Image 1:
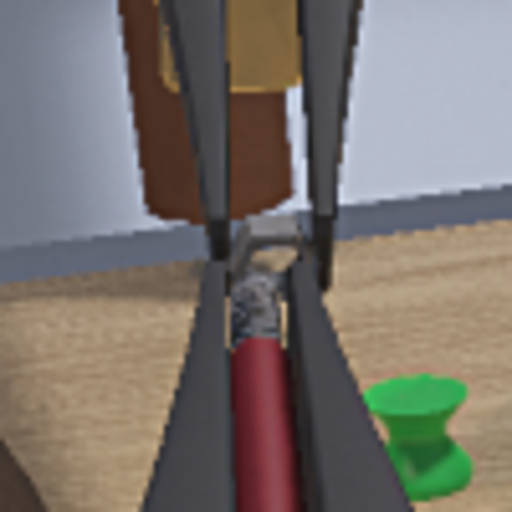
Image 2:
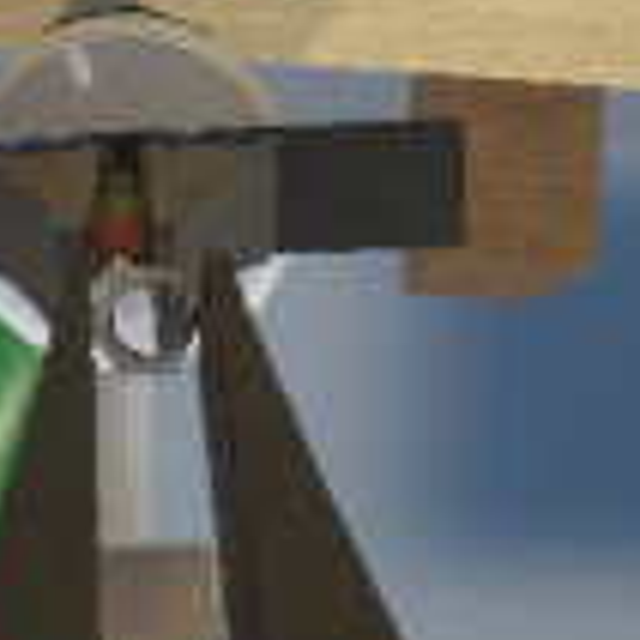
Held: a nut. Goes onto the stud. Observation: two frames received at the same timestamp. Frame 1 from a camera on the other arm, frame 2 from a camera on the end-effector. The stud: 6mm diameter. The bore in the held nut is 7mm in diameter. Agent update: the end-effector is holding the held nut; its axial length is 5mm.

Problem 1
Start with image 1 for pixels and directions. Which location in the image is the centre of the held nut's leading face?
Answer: [275, 270]
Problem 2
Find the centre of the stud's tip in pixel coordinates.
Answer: [254, 298]
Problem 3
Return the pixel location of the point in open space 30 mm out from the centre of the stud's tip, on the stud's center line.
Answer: [245, 182]
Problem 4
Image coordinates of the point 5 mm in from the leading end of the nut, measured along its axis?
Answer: [269, 249]
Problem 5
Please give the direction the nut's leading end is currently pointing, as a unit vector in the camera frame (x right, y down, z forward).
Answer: [0.08, 0.51, -0.86]
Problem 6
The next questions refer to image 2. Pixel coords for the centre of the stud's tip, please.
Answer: [120, 297]
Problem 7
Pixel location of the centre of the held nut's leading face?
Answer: [147, 317]
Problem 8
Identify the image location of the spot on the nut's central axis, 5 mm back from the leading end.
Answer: [143, 326]
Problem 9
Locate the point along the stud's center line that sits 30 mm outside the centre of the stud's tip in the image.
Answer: [118, 353]
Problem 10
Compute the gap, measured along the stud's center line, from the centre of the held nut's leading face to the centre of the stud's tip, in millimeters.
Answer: 4 mm
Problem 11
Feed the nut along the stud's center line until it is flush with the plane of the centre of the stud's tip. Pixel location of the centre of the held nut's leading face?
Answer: [147, 311]
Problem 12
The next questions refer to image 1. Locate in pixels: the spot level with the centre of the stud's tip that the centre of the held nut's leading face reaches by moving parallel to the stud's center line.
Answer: [277, 287]
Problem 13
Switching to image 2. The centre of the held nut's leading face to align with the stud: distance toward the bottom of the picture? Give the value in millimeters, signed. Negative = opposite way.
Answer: -1
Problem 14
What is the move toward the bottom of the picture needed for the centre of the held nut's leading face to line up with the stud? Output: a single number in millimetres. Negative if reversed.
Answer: -1
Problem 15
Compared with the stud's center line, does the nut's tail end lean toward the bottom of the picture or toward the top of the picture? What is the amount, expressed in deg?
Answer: down, 1°
